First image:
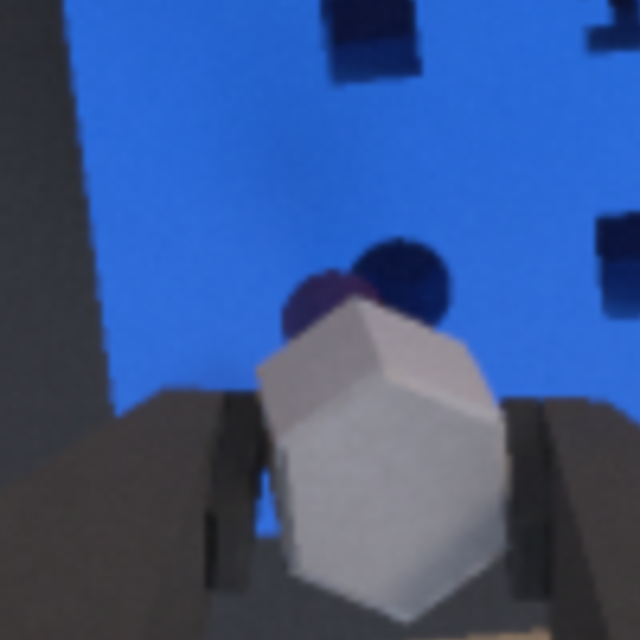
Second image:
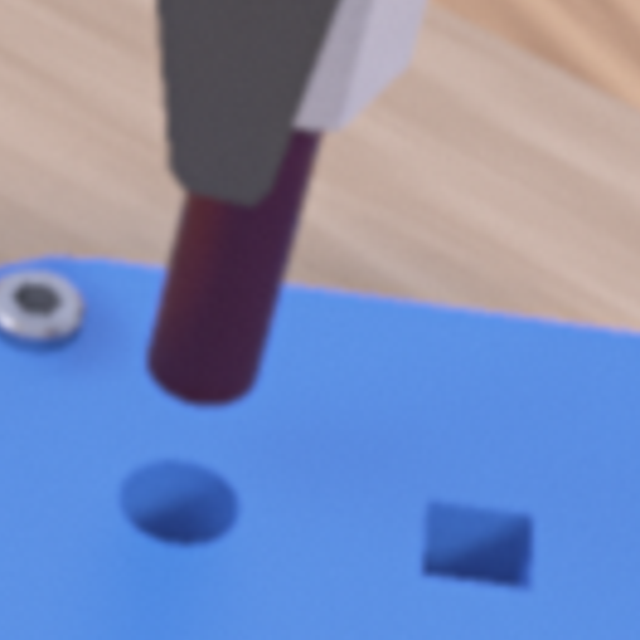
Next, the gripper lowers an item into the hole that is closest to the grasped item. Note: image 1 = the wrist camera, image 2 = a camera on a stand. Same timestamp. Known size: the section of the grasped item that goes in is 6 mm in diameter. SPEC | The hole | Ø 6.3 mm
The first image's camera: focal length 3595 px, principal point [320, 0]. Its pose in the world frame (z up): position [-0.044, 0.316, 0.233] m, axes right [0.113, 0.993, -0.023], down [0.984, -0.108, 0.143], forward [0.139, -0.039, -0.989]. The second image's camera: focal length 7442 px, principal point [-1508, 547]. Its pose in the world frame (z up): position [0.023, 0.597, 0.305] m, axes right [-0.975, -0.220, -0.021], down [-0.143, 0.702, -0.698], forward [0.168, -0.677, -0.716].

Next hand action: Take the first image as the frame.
Swing the item's tail end 5° left and 2° down in the image, pivoting on its leading end. Move the item 3.8 mm right. Then push it straight in.
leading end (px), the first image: [333, 321]
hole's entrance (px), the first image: [399, 290]
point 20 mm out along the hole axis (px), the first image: [398, 372]
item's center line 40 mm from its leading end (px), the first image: [392, 486]
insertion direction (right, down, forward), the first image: [0.02, -0.14, 0.99]
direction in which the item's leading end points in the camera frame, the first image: [-0.07, -0.10, 0.99]
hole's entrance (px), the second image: [179, 502]
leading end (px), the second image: [202, 364]
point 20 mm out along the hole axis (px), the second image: [234, 224]
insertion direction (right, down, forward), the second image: [0.02, 0.70, 0.72]
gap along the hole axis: 6.5 mm
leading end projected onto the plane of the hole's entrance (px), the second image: [184, 452]
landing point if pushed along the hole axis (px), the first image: [335, 296]
